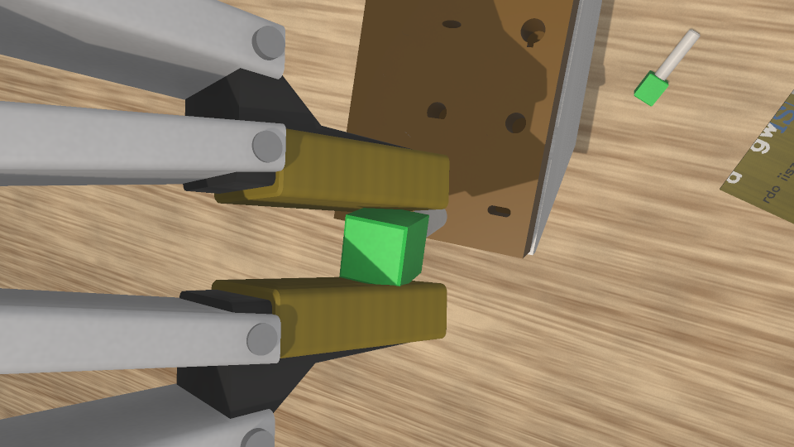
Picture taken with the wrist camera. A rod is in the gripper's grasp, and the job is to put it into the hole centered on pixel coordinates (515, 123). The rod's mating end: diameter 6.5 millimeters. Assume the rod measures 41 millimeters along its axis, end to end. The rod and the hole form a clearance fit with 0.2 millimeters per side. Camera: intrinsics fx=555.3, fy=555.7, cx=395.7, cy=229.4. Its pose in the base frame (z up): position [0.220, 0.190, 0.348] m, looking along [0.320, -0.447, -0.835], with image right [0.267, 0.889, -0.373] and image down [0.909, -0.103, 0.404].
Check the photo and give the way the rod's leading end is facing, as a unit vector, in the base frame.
[0.22, -0.10, -0.97]

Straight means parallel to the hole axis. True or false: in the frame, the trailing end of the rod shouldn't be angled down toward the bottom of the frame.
True

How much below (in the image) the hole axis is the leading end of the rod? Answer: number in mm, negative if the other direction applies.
27.9

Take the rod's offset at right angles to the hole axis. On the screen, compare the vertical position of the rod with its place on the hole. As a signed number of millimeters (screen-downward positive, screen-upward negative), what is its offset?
+27.9 mm

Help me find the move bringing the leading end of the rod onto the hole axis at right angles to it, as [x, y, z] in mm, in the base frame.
[-24.2, 14.9, -10.0]

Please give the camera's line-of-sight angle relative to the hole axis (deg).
10°

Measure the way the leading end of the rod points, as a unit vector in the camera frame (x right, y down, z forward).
[0.34, -0.19, 0.92]

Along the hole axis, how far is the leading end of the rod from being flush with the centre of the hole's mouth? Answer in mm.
Hard to tell when looking along the axis: probably 47 to 67 mm. A side view would help.

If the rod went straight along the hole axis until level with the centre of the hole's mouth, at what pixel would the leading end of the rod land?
(481, 206)

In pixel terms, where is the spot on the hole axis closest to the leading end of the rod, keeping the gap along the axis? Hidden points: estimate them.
(481, 97)
